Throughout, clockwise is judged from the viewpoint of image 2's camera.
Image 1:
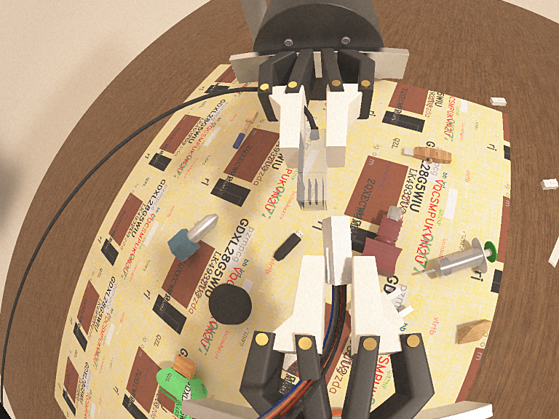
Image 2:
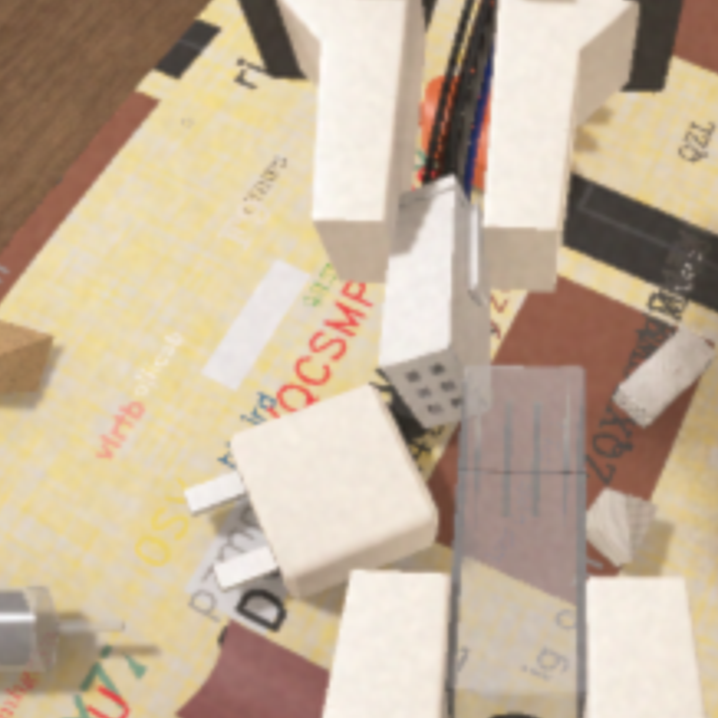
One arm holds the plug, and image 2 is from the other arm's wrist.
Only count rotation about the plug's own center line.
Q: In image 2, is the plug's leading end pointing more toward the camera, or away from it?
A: toward

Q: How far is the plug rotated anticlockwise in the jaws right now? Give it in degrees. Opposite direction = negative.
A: 23
